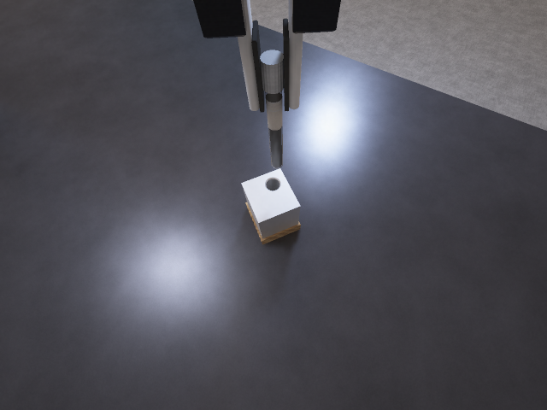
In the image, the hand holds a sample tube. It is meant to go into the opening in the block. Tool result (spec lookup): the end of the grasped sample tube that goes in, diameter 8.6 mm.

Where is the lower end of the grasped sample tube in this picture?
(277, 164)

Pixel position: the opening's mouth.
(272, 184)

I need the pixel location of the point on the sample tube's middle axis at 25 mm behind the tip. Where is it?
(276, 141)

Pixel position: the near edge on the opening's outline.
(273, 190)

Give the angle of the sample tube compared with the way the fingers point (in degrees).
0

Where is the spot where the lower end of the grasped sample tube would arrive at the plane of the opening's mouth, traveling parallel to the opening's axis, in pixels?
(278, 182)

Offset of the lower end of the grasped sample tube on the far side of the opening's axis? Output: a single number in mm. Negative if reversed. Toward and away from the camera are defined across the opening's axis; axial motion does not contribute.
1
